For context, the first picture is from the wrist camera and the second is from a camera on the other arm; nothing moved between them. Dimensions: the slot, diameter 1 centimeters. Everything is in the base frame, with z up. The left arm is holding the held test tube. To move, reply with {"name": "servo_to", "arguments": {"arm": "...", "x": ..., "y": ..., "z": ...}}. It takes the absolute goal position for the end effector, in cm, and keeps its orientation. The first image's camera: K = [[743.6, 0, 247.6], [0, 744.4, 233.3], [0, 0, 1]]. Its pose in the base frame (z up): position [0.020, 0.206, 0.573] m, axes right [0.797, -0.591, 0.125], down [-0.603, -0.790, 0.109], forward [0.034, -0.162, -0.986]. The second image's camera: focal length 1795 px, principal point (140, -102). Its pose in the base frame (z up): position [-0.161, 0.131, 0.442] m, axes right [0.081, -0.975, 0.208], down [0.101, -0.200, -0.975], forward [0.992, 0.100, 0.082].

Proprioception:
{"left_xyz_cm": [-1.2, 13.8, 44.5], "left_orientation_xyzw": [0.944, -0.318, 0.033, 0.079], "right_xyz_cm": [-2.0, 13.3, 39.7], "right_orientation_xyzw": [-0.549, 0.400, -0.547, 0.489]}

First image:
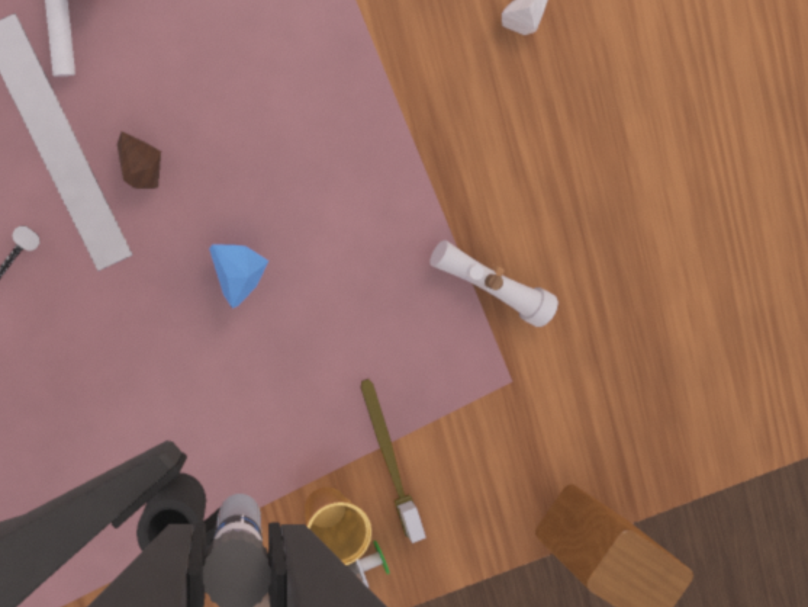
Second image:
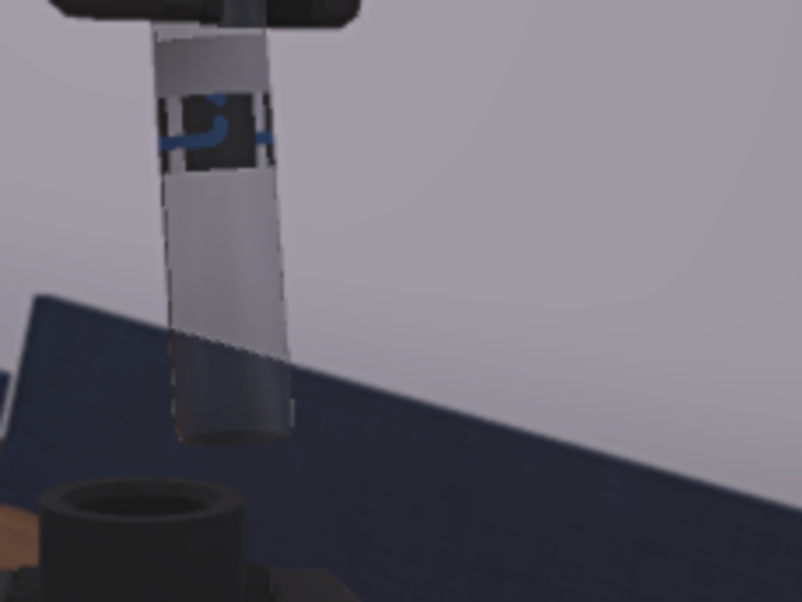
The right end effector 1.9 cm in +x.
{"name": "servo_to", "arguments": {"arm": "right", "x": -0.1, "y": 13.3, "z": 39.7}}
